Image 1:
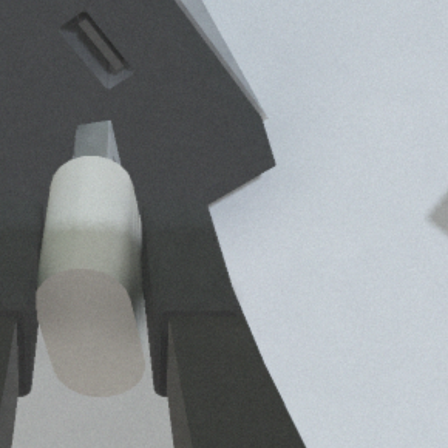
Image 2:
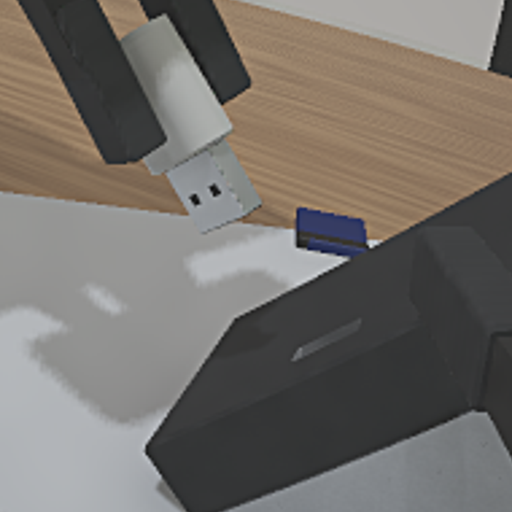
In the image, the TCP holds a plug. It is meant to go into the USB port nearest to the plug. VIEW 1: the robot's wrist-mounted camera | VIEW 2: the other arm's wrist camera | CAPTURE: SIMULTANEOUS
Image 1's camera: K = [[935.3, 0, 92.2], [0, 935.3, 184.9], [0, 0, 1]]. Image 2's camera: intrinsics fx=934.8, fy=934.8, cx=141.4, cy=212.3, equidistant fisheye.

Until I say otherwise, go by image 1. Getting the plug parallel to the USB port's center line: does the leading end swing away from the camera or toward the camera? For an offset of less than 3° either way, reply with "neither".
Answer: neither
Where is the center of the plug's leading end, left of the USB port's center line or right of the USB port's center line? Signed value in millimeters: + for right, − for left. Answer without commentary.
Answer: +1
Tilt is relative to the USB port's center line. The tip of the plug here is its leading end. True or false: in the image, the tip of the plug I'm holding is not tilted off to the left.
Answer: True
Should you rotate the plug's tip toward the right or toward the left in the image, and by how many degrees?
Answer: Toward the left, 3°
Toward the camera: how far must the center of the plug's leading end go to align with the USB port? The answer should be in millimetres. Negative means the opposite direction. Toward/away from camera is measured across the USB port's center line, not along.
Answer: +4
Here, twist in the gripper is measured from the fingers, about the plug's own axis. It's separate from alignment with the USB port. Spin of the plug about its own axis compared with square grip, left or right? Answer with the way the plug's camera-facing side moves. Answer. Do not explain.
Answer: Left
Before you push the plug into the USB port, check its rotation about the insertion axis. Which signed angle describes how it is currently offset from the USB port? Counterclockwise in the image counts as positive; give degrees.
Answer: -25°
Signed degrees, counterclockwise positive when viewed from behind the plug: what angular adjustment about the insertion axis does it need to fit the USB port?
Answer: +25
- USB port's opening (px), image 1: (96,51)
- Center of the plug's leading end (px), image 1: (102,161)
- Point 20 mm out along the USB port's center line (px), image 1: (97,119)
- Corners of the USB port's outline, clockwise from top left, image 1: (56,29), (84,9), (135,72), (107,90)
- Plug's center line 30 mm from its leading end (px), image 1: (92,316)
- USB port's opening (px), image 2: (327,339)
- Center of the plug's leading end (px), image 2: (232,219)
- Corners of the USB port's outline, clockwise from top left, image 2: (298,348), (363,316), (357,330), (291,362)
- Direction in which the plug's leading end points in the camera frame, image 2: [0.51, 0.86, 0.05]
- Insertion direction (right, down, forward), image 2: [0.55, 0.83, 0.06]
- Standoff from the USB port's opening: 24 mm
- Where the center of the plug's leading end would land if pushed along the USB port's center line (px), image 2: (311,343)
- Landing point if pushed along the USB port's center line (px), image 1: (100,74)
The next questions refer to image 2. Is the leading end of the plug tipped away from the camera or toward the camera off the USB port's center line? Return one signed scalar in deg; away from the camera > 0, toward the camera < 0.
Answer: -1
